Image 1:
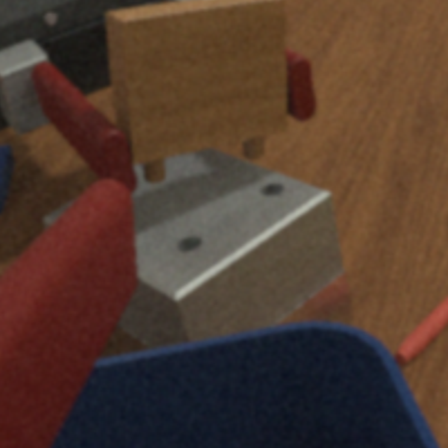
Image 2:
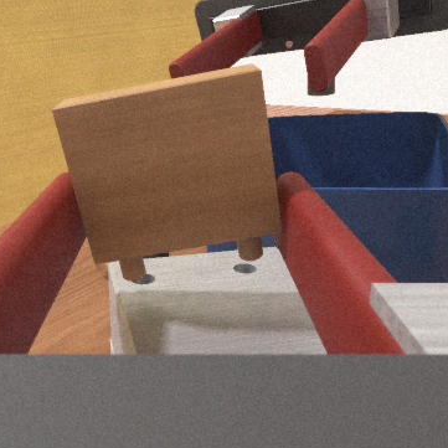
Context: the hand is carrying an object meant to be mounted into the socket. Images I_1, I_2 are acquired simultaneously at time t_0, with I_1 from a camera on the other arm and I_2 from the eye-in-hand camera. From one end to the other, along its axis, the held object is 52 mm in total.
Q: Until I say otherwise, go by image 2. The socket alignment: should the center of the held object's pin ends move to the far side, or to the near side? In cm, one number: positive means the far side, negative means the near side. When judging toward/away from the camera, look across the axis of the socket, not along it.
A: 1.61
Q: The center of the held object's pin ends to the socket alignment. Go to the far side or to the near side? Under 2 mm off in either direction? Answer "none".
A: far side
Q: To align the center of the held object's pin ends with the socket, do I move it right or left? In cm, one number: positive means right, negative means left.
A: 0.08
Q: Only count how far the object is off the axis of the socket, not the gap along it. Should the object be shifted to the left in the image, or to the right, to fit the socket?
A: It should be shifted to the right.
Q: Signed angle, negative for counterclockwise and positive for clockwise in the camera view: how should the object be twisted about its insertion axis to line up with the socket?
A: -13.7°
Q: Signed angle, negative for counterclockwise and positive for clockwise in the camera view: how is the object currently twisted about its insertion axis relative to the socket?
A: 13.7°
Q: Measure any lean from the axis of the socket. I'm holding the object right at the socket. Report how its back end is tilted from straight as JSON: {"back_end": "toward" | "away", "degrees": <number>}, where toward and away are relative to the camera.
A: {"back_end": "toward", "degrees": 2.5}
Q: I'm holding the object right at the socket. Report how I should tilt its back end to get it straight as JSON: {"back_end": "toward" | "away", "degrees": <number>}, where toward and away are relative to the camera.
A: {"back_end": "away", "degrees": 2.5}
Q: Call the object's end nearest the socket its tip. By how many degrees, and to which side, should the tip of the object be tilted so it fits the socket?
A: 10.8° to the left
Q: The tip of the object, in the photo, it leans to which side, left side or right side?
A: right
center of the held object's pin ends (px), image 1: [205, 167]
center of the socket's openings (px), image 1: [231, 216]
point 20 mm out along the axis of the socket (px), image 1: [218, 159]
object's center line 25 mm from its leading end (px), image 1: [201, 91]
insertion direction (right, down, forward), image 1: [0.14, 0.81, 0.57]
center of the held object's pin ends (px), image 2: [192, 266]
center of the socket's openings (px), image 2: [195, 273]
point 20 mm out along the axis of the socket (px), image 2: [195, 215]
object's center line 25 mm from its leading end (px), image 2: [176, 185]
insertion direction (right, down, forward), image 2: [0.00, 0.95, 0.32]
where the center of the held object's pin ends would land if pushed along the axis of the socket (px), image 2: [192, 297]
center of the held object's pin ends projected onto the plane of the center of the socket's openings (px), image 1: [212, 194]
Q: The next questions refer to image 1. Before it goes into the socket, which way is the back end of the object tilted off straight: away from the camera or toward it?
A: The back end is tilted 5.8° away from the camera.
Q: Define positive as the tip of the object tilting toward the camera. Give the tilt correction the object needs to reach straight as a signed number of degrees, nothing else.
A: -5.8
